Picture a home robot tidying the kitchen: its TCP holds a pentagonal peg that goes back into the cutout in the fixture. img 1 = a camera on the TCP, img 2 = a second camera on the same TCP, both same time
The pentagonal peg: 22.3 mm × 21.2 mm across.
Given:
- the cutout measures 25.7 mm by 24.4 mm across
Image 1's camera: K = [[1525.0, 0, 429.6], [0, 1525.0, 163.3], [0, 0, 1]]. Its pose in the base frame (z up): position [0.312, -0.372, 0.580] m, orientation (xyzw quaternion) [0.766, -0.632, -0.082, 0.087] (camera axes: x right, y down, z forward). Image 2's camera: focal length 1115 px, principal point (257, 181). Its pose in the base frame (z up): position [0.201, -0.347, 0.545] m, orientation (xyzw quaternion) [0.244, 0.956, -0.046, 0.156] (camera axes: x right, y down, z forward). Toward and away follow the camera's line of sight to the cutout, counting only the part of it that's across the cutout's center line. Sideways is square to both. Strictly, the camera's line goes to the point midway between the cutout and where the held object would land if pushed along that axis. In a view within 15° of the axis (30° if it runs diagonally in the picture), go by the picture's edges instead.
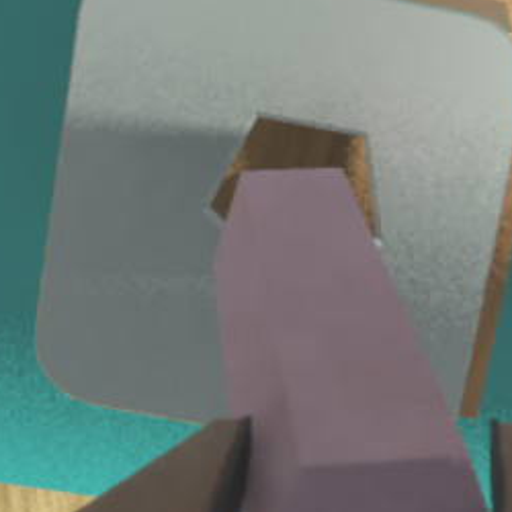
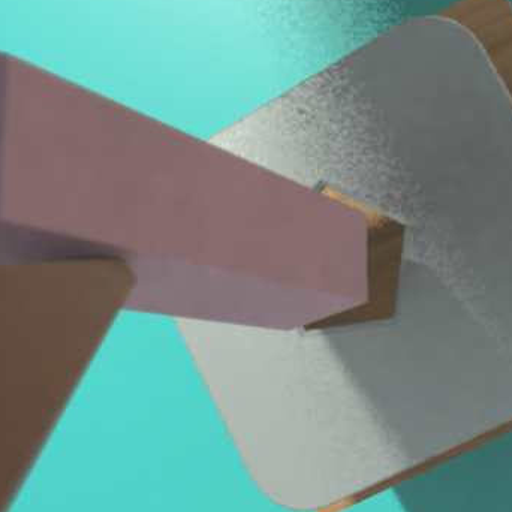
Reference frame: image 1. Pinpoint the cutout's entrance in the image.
(297, 197)
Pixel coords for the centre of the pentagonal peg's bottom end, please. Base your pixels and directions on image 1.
(292, 235)
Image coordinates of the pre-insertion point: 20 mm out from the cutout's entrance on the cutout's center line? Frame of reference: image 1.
(282, 235)
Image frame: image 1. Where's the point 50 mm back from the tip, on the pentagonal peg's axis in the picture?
(331, 373)
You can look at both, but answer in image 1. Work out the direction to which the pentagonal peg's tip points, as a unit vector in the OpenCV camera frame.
[-0.17, -0.26, 0.95]
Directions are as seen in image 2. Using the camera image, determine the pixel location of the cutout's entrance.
(336, 262)
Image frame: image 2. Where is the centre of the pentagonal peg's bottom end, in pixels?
(309, 259)
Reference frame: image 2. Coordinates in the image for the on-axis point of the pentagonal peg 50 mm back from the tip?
(153, 214)
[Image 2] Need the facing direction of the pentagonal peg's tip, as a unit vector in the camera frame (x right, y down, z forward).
[0.41, 0.17, 0.90]
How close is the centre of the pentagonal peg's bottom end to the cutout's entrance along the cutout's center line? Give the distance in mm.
16.7 mm
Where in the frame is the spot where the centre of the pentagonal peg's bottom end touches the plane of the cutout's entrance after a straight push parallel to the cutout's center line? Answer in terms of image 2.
(336, 254)
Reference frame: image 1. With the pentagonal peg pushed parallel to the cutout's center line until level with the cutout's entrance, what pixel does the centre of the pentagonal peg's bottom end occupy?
(304, 203)
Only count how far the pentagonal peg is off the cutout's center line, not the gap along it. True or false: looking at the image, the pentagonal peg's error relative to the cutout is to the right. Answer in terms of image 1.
True
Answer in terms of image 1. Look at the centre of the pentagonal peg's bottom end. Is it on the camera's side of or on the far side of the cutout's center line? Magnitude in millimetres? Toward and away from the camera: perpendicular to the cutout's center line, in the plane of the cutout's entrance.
Far side, 0.5 mm
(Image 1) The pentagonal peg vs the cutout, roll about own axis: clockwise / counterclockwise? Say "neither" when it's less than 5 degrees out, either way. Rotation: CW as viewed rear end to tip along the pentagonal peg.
Counterclockwise
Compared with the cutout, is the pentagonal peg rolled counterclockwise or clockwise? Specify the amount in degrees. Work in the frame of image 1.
Counterclockwise, 10 degrees
